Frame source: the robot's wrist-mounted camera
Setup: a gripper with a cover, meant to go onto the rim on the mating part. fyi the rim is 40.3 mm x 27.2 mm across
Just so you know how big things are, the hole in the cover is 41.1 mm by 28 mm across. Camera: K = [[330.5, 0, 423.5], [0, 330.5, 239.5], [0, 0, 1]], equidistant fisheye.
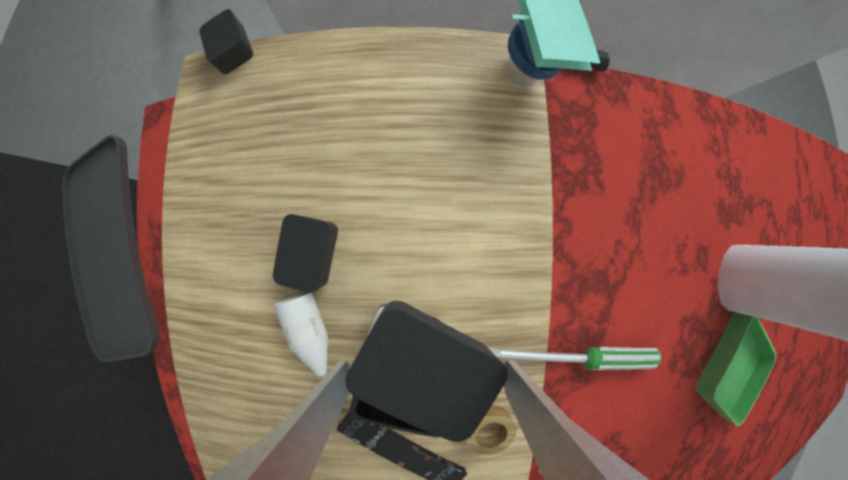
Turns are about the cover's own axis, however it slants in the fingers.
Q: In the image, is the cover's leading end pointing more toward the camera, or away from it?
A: away
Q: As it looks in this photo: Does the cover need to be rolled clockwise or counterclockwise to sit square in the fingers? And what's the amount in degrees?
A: 29.0° counterclockwise
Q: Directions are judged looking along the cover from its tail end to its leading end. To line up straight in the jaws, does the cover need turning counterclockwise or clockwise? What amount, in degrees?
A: 29.0° counterclockwise
